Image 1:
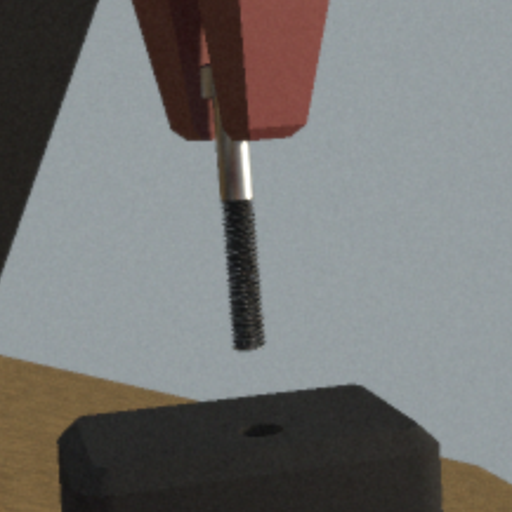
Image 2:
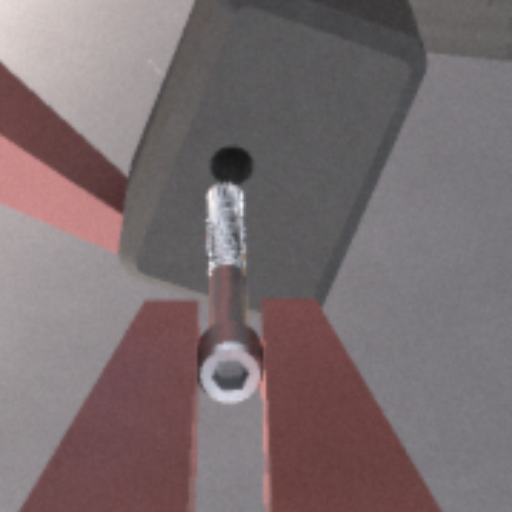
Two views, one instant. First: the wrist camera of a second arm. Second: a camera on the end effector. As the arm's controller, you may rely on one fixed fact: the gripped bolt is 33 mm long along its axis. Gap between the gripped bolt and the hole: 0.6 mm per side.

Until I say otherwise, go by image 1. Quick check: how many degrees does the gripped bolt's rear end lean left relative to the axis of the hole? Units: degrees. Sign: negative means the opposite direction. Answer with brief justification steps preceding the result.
Leading end at [249, 347]
20 mm back along its center line: [235, 174]
If it were straight, that would be at [240, 174]
The difference has a component of 4.7 px left
At about 8.77 px/mm, that's 4.7 / 8.77 = 0.5 mm
Its rear end leans asin(0.5 / 20) = 1° that way, so its leading end points right
Answer: 1
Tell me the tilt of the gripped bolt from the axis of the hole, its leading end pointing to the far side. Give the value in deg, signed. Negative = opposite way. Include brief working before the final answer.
If it were straight, the gripped bolt would be seen about 78° from end-on
It's seen about 78° from end-on
Its rear end leans 78 - 78 = 0°
Answer: 0
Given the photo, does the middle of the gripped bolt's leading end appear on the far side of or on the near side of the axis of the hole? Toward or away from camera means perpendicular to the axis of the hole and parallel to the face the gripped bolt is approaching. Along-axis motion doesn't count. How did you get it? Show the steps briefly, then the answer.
Image 1: leading end at [249, 347], hole at [260, 430]
Image 2: leading end at [224, 197], hole at [231, 165]
Let g be the gap along the axis, d the offset away from image 1's camera, and s the offset to the right in image 1
s ≈ -0.8 mm
In image 1 it looks 9.3 mm out along the axis: 0.96 g + 0.28 d = 9.3
In image 2 it looks -0.8 mm across the axis (right is positive): 0.83 d - 0.56 s = -0.8
Solving: g = 10.1 mm, d = -1.5 mm
Answer: Near side
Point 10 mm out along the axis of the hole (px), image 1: [256, 345]
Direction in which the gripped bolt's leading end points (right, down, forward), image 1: [0.08, 1.00, 0.03]
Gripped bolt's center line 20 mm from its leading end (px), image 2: [227, 296]
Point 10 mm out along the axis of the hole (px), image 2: [231, 208]
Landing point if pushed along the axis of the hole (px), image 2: [225, 154]
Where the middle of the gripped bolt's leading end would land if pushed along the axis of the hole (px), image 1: [253, 434]
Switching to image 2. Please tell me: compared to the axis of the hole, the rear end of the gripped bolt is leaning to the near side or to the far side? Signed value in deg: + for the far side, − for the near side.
-1
